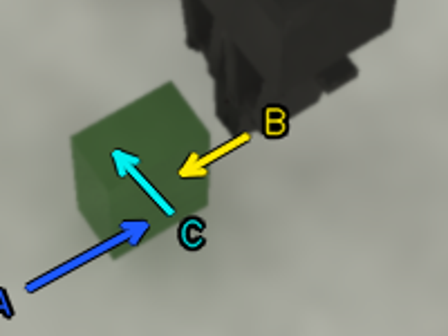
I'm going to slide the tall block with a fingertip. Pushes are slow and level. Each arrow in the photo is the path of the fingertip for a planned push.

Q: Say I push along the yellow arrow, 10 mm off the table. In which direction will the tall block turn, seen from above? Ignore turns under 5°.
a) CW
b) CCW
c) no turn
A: c
